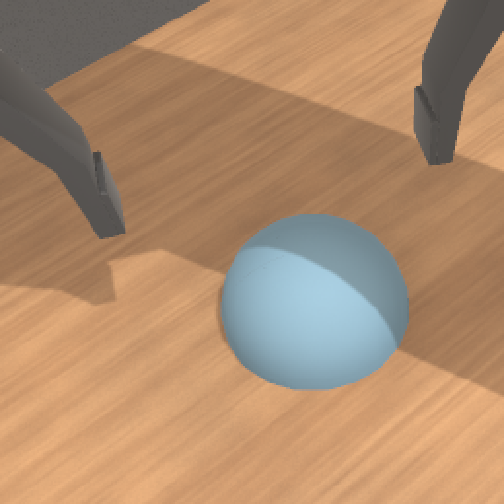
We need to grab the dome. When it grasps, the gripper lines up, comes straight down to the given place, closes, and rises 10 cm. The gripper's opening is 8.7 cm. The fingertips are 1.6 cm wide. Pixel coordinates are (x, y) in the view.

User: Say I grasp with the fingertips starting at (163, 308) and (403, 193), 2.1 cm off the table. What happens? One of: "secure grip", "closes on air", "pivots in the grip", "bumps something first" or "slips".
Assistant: slips
